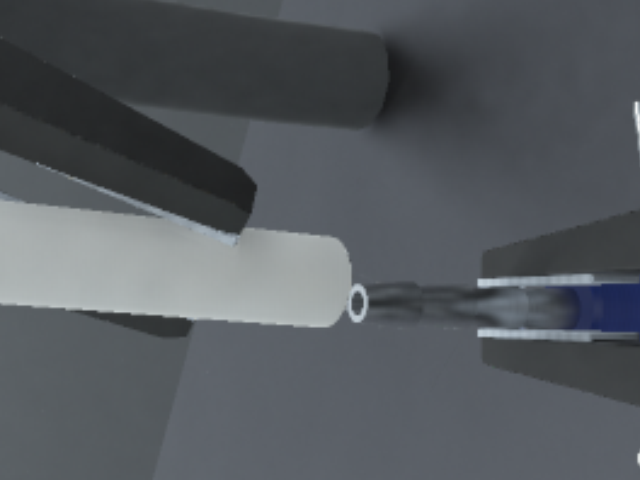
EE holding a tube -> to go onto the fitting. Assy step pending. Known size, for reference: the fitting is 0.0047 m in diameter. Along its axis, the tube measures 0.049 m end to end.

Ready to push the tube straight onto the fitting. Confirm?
No. Tilt the tube's back end 3° down in the image and 3° away from the camera, pivoting on its leading end. Shift the tube 1.8 mm down in the image and 15.9 mm away from the camera. Then push it straight on.
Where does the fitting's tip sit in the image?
(357, 303)
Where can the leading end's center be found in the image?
(329, 282)
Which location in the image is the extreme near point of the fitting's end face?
(367, 303)
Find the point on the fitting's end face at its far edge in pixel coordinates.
(347, 302)
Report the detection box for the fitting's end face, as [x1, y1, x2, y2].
[347, 284, 367, 322]
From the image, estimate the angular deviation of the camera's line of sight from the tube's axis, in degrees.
58°
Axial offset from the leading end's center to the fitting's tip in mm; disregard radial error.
12.1 mm
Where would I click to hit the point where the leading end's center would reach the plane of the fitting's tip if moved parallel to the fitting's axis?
(453, 287)
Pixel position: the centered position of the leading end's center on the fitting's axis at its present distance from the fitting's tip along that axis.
(243, 299)
